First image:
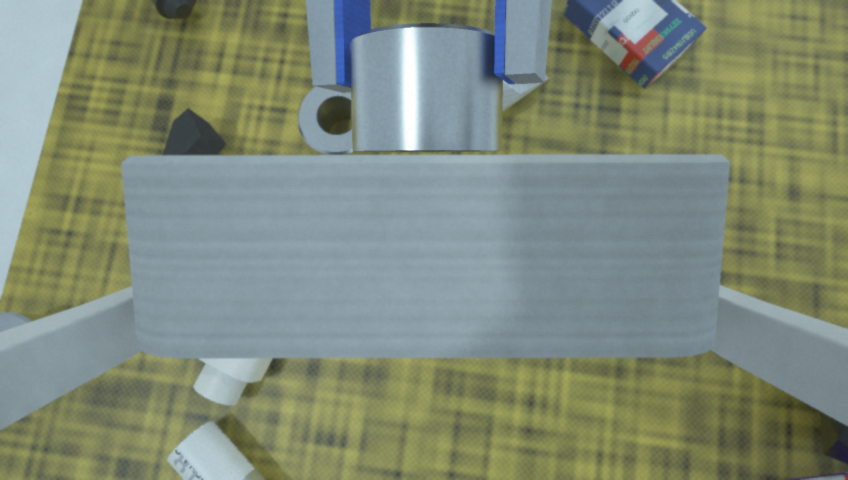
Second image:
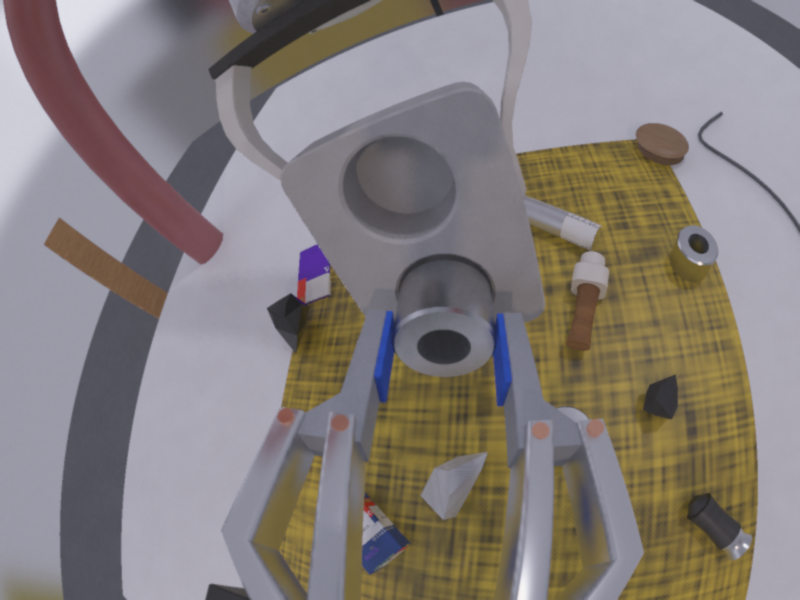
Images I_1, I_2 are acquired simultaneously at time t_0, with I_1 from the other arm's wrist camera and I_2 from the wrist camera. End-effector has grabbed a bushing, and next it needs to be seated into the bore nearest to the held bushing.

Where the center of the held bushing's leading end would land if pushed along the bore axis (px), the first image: x=427, y=157
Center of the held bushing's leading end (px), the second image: x=445, y=297
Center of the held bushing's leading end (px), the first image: x=427, y=151

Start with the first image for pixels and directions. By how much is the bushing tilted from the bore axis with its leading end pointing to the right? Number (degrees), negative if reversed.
0
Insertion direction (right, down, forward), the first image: [0.00, 0.99, 0.15]
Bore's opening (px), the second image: x=445, y=295
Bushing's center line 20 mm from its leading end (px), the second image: x=444, y=337
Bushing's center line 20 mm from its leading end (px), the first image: x=426, y=61
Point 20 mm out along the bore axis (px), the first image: x=426, y=68
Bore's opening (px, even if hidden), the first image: x=427, y=157
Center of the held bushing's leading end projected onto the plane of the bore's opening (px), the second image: x=445, y=295
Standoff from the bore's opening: 1.4 mm
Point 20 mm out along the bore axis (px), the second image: x=444, y=334
